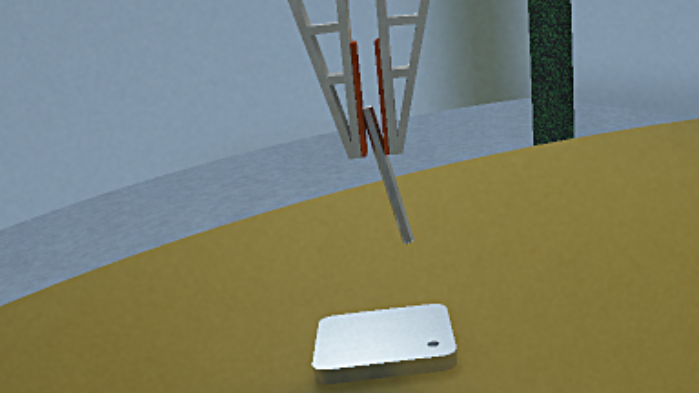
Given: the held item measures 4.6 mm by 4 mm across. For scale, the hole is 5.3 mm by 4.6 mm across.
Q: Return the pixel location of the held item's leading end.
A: (409, 242)

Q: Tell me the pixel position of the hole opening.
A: (433, 343)

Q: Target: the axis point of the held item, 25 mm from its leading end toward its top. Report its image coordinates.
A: (389, 180)

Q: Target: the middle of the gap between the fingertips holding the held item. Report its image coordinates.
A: (376, 153)

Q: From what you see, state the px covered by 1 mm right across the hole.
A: 2.5

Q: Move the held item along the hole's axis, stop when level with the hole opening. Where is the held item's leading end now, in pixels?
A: (419, 343)

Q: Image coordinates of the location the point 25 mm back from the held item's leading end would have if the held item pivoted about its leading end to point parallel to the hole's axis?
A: (402, 177)

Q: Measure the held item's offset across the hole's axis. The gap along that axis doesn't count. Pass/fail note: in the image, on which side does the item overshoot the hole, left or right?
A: Left

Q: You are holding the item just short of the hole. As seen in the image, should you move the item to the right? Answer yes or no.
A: Yes

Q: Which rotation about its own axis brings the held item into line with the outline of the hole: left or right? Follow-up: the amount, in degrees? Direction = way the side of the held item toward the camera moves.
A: Unclear from this view: probably between 56° left and 13° right. A closer look or another angle would help.

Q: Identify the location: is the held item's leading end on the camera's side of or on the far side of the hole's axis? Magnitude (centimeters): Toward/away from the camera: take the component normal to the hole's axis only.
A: 0.2 cm to the far side
